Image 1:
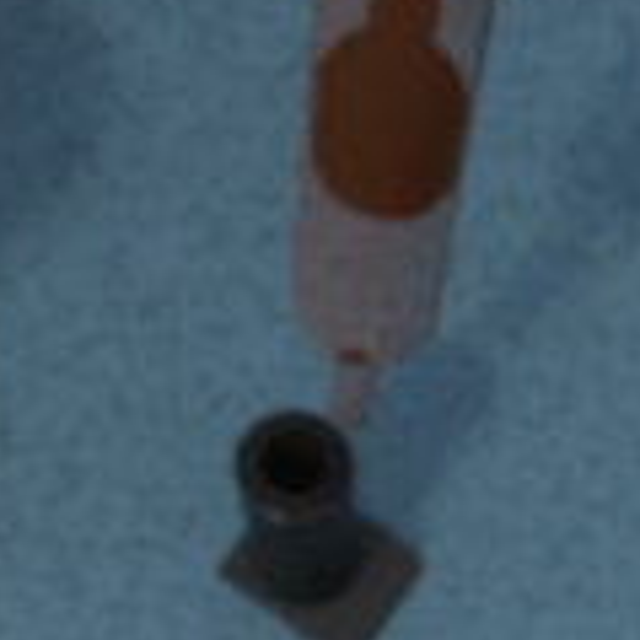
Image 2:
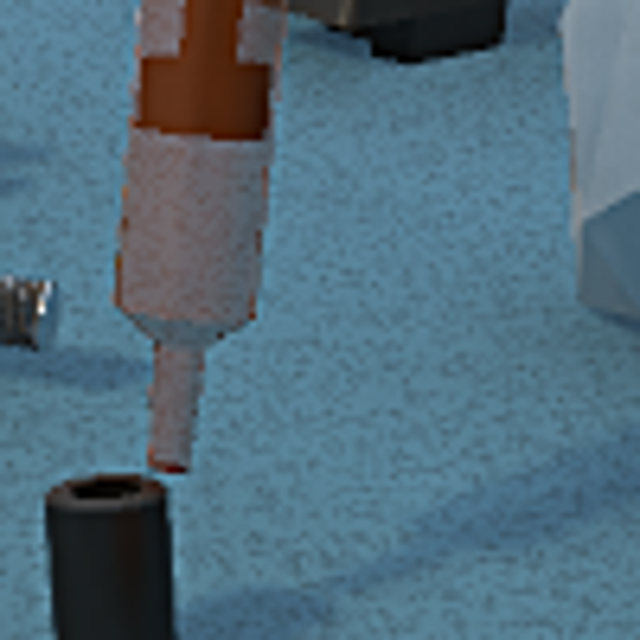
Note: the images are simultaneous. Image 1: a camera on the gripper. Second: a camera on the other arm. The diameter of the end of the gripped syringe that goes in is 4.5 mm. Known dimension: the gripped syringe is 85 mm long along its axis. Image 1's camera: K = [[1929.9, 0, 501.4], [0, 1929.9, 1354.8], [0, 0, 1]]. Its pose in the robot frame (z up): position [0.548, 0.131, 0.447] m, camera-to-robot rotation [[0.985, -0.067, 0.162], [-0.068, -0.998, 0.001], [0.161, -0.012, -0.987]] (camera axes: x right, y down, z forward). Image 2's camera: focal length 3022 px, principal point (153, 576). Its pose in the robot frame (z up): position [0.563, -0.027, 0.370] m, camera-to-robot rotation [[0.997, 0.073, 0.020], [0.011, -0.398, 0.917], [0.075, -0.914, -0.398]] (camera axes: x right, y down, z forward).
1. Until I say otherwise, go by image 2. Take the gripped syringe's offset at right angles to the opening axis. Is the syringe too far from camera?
Yes
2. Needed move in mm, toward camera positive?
4.0 mm
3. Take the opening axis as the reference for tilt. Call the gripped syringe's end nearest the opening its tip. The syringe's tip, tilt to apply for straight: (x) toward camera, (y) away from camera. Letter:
y
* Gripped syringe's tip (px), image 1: (350, 412)
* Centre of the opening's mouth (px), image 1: (293, 462)
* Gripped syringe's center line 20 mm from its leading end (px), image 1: (372, 246)
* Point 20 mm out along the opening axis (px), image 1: (271, 320)
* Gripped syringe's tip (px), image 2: (168, 468)
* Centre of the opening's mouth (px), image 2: (105, 489)
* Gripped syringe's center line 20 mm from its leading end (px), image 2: (190, 239)
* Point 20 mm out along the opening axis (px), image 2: (90, 259)
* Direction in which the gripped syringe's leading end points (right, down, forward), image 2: [-0.09, 0.97, 0.23]
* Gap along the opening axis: 0.4 mm
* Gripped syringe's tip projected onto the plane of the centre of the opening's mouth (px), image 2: (168, 473)
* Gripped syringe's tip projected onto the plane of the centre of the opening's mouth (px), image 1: (350, 414)
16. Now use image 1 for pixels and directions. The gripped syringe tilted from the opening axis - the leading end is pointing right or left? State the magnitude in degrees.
9° left
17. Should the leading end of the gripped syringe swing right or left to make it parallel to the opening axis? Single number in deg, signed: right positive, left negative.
9
